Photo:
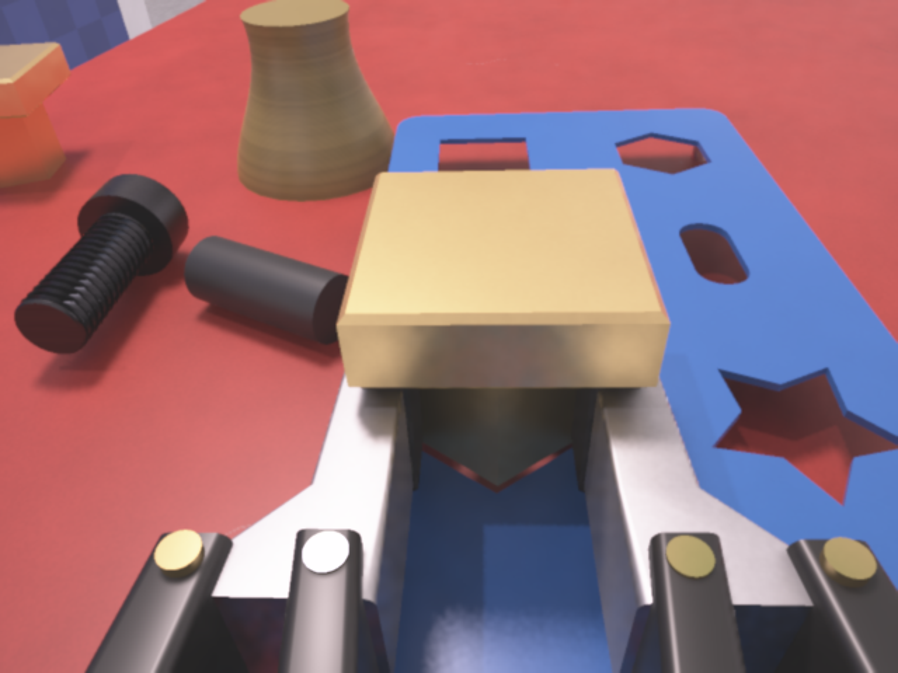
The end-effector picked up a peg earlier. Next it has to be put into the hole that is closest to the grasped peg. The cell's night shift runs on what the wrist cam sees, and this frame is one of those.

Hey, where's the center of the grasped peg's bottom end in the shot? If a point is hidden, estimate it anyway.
[496, 421]
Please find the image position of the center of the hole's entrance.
[494, 425]
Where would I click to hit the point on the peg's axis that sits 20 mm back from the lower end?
[497, 331]
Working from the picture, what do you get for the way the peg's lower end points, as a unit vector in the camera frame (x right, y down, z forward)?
[0.04, 0.77, 0.64]
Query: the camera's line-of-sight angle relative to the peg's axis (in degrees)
43°
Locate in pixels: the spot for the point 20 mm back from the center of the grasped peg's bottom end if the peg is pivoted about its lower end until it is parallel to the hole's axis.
[497, 331]
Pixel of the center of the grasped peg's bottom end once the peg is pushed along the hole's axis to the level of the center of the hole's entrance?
[496, 429]
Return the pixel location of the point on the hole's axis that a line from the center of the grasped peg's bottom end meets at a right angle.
[494, 417]
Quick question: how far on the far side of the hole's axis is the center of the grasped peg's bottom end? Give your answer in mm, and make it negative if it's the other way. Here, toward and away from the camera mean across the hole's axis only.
-1
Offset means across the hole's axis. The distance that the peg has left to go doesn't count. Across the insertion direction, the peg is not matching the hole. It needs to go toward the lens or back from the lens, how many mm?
Back from the lens, 1 mm.
